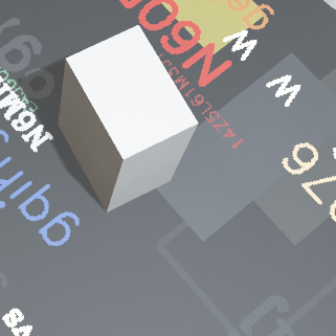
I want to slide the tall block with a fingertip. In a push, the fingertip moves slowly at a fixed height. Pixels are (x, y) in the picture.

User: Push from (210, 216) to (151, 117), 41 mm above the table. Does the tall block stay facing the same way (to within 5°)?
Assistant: No
